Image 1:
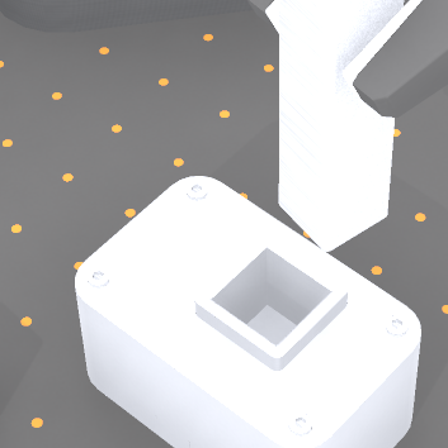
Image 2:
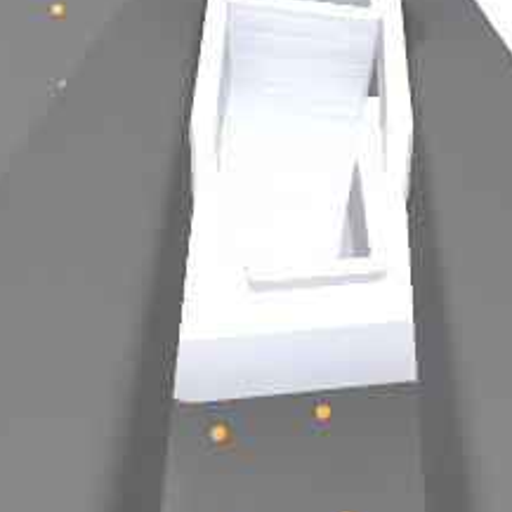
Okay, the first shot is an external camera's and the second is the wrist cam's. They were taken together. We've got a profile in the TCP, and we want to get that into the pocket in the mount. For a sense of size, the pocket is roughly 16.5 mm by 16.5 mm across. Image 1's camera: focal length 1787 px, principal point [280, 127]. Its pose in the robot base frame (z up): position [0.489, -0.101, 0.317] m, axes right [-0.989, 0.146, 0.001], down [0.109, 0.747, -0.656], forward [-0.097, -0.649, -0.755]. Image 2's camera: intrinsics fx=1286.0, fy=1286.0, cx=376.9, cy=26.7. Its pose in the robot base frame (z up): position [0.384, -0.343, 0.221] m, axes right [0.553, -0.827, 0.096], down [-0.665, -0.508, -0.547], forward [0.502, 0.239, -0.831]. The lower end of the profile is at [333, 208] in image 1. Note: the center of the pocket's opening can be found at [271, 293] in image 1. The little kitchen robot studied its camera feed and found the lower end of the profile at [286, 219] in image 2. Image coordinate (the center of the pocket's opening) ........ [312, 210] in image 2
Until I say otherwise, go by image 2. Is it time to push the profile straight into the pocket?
No. Twist the profile 13° counterclockwise, as seen from its top. Move the profile 3.7 mm right and 11.7 mm farther from the camera. Then push it straight in.
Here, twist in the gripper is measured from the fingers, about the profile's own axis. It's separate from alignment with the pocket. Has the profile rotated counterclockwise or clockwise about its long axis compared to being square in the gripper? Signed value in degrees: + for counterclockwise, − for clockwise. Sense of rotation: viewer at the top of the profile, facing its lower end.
-6
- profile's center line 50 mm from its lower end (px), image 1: [340, 18]
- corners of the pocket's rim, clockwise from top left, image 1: [211, 297], [266, 245], [331, 289], [276, 344]
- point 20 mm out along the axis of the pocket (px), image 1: [271, 230]
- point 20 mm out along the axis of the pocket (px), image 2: [320, 151]
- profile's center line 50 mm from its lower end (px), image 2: [305, 22]
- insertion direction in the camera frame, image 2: [-0.10, 0.55, 0.83]
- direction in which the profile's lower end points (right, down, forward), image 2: [-0.10, 0.54, 0.83]
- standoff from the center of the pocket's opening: 21.0 mm
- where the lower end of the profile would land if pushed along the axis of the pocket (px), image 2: [281, 278]
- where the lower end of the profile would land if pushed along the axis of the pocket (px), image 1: [330, 275]
